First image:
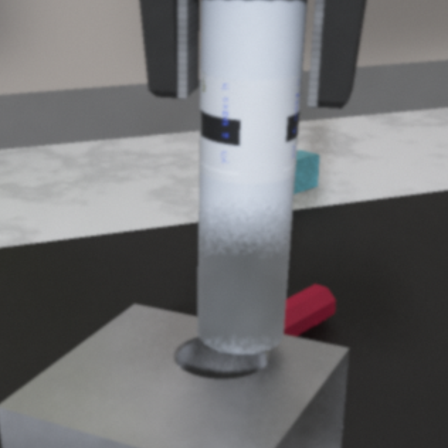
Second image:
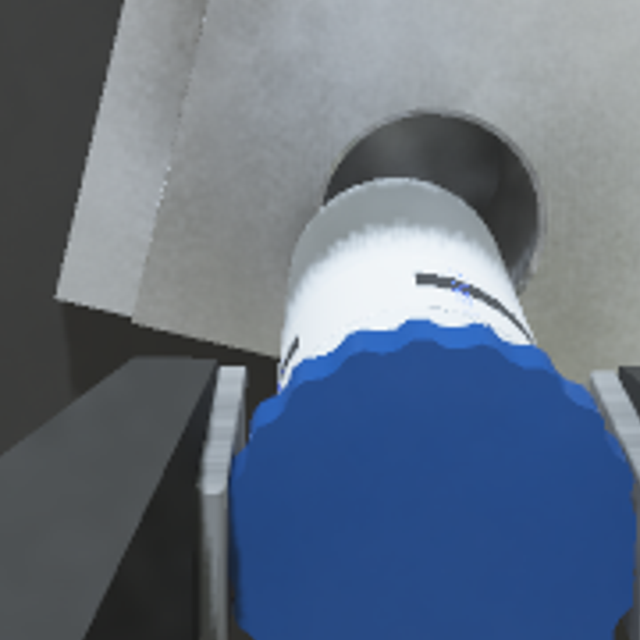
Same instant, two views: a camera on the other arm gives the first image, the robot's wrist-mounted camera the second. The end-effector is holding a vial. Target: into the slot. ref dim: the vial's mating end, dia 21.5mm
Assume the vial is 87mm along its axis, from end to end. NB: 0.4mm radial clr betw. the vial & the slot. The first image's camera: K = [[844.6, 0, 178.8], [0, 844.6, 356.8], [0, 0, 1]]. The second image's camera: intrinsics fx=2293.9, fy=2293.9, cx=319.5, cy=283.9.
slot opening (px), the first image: (221, 355)
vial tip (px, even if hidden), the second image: (395, 282)
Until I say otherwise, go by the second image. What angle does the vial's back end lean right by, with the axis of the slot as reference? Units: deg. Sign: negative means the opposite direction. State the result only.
-1.7
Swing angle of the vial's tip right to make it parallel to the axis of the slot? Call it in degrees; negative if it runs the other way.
-1.7
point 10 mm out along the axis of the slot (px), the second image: (438, 244)
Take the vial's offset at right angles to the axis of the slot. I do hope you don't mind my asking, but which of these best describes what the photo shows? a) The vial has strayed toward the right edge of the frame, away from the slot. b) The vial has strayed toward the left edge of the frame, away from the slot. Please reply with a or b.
b
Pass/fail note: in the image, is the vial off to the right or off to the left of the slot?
Off to the left
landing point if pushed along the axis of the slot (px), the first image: (239, 347)
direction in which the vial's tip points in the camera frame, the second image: [0.01, -0.19, 0.98]
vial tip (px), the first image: (240, 336)
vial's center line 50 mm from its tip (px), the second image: (412, 403)
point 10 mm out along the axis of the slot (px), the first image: (221, 319)
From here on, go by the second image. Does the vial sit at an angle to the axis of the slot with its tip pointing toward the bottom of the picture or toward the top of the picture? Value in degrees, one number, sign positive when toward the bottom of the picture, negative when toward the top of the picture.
1.7
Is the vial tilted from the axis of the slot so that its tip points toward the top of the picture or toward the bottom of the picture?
down
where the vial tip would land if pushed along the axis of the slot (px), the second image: (394, 275)
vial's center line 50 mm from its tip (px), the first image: (248, 137)
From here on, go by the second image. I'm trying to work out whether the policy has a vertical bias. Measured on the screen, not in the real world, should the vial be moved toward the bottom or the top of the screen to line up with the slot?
Top
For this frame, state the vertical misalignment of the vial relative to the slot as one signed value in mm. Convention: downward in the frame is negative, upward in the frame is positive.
-5.3 mm
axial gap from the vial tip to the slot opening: 0.31 cm
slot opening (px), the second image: (430, 224)
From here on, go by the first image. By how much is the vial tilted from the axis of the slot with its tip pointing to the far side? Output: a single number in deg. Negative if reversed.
2.0
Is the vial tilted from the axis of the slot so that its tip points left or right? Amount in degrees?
left, 1.4°
